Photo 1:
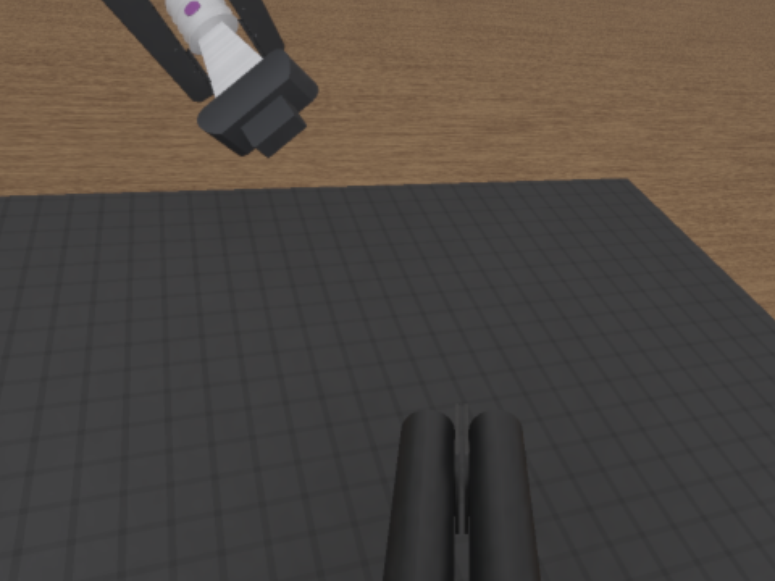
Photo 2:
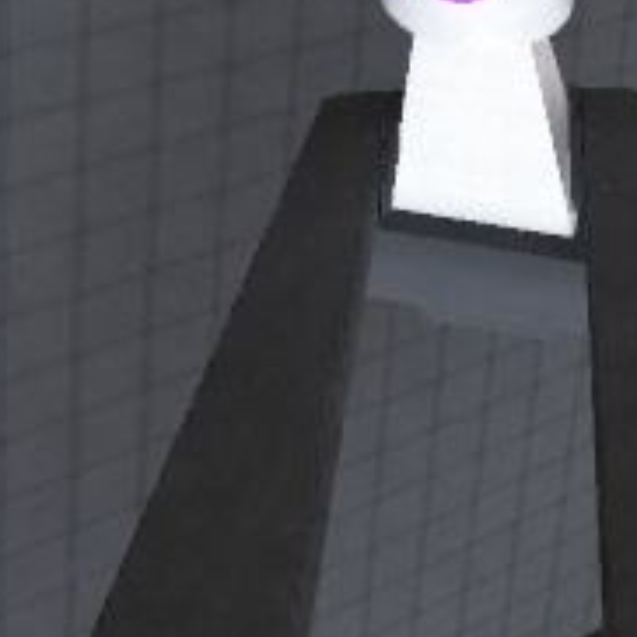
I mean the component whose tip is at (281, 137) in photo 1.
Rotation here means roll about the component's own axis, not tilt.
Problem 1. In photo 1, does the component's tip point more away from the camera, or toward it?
toward
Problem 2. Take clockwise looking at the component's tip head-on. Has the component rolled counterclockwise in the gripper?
yes
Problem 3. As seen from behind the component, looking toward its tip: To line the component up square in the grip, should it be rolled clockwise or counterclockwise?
counterclockwise
